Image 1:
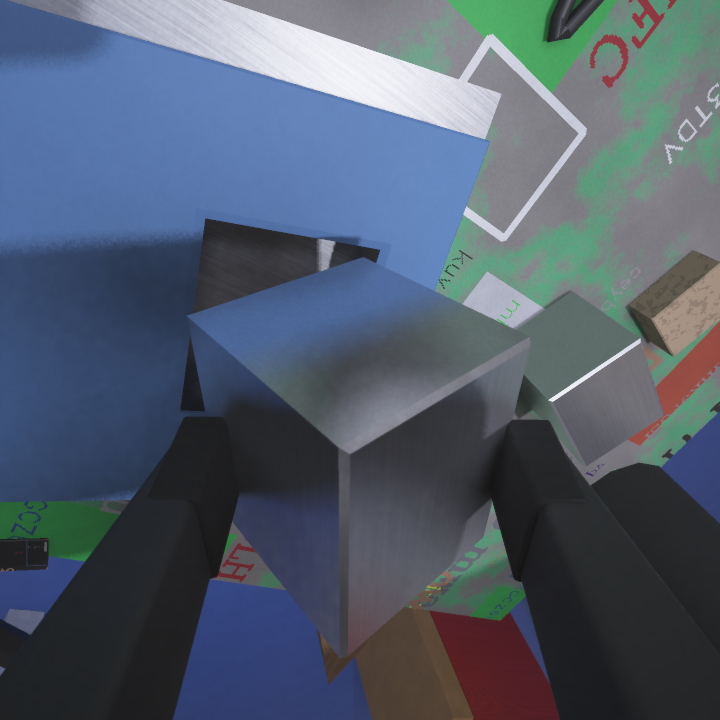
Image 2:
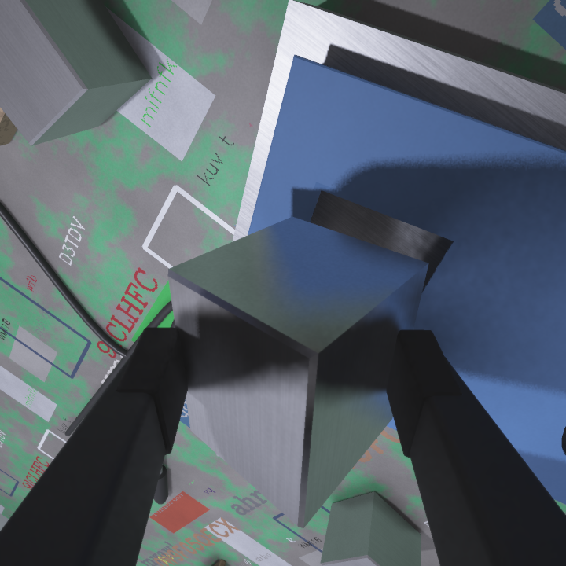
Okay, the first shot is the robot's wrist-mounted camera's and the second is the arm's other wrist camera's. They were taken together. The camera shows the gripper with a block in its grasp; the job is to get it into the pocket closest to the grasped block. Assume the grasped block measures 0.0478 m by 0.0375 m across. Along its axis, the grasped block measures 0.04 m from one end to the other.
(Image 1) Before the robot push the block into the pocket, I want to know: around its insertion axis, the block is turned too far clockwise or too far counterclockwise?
Too far counterclockwise
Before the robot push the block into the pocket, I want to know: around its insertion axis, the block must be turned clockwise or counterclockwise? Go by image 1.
Clockwise
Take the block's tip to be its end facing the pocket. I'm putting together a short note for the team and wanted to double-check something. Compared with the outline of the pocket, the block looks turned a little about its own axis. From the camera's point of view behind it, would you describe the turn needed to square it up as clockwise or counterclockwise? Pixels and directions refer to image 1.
Clockwise
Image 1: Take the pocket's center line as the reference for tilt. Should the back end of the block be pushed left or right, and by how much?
Left, 24°
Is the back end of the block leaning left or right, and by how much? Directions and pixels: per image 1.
Right, 24°
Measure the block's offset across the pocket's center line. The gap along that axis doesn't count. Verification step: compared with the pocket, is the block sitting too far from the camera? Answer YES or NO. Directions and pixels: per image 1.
YES
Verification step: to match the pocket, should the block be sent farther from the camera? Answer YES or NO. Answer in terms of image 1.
NO
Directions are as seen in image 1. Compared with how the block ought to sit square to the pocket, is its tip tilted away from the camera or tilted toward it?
Toward it
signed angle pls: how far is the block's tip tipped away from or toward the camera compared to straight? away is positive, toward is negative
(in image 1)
-6°
